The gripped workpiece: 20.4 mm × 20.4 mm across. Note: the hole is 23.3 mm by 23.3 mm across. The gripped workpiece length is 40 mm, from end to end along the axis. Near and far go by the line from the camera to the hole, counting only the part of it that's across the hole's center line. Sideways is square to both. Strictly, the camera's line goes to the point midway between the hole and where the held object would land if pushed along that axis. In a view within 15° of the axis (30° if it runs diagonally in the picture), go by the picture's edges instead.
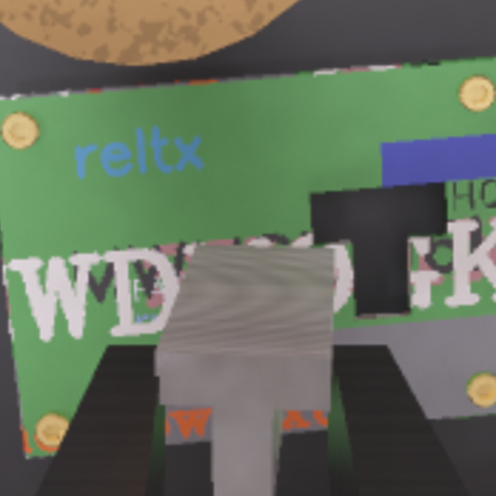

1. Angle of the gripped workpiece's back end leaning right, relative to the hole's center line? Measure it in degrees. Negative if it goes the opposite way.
-9

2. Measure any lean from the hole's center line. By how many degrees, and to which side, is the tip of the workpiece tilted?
9° to the right

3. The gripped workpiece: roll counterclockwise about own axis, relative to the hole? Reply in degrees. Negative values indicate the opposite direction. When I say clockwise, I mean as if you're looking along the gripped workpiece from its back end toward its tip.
-4

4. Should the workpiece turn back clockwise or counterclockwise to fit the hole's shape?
counterclockwise

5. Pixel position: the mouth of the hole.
(380, 253)

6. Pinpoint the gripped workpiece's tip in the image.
(264, 311)

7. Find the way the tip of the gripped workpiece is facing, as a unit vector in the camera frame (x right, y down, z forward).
[0.09, -0.25, 0.96]

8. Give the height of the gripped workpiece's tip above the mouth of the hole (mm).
26 mm

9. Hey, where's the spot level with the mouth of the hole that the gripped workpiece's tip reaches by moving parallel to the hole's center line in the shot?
(250, 259)

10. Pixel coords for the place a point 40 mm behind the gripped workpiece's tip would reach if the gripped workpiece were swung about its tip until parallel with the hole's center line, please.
(296, 427)
